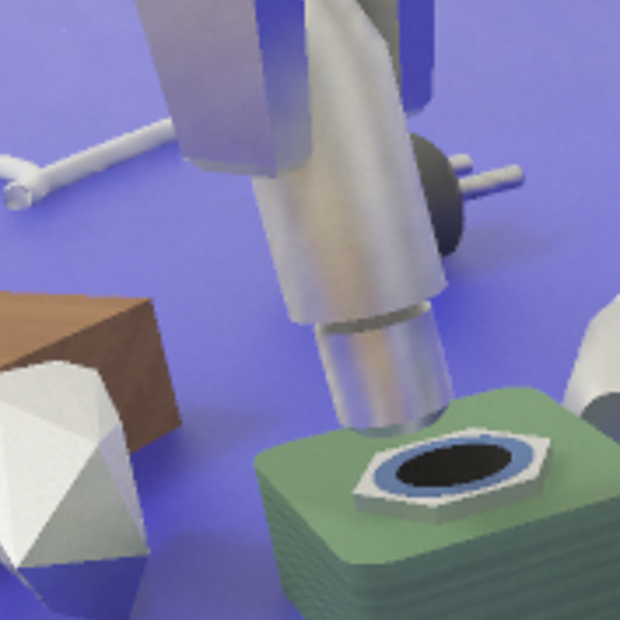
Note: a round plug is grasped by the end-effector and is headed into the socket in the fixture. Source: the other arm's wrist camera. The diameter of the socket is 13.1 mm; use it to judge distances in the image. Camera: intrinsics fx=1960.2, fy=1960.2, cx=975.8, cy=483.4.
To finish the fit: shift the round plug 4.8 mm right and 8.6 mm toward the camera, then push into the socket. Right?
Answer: No. That move goes the wrong way. Swing the round plug's top 3° right and 4° toward the camera, pivoting on its tip. Move the round plug 4.8 mm right and 8.6 mm away from the camera. Then guide it straight in.
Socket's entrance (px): [454, 465]
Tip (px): [400, 424]
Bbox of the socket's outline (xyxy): [396, 443, 512, 487]
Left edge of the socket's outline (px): [396, 475]
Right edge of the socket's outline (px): [511, 455]
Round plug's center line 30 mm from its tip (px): [329, 151]
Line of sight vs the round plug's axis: 74°
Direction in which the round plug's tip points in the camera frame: [0.14, 0.93, 0.35]
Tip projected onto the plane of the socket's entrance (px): [415, 500]
